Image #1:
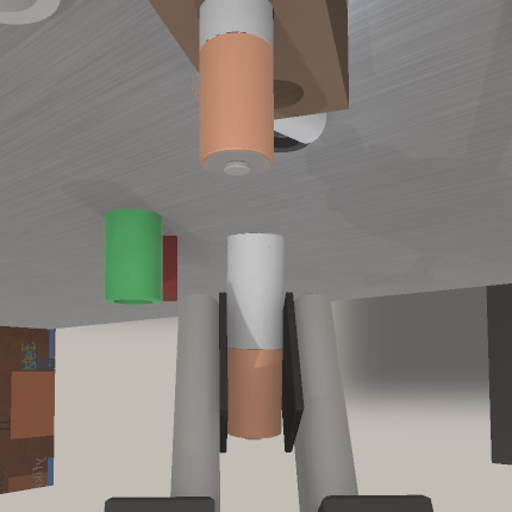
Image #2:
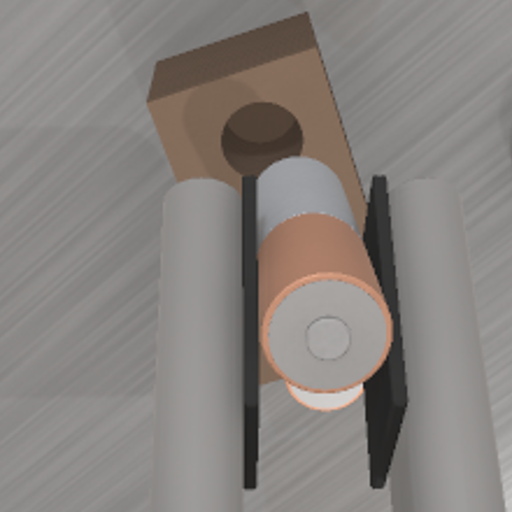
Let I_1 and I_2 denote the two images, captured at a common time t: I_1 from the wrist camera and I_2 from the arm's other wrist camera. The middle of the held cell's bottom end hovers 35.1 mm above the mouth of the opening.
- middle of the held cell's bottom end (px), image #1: (255, 236)
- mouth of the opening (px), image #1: (274, 95)
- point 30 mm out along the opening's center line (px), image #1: (275, 213)
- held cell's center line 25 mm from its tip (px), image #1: (254, 335)
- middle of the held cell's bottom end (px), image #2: (297, 202)
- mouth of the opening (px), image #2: (262, 141)
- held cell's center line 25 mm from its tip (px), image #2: (310, 258)
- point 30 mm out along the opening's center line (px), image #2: (266, 205)
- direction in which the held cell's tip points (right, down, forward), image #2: [-0.03, -0.35, 0.94]
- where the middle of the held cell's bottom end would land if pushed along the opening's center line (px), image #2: (287, 127)
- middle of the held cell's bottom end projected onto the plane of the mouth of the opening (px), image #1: (255, 100)

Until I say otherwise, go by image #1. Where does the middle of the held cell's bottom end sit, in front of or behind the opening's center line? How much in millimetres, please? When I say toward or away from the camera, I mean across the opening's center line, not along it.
2.2 mm behind

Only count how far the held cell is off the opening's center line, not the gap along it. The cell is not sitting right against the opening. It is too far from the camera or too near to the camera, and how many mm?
Too far from the camera, by 2.2 mm.

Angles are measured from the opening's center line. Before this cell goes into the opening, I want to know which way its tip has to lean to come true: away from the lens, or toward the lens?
Away from the lens

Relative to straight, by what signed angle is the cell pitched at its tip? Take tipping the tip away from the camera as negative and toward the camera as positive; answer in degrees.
+6°

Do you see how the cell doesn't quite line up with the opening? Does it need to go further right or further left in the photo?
It needs to go further right.
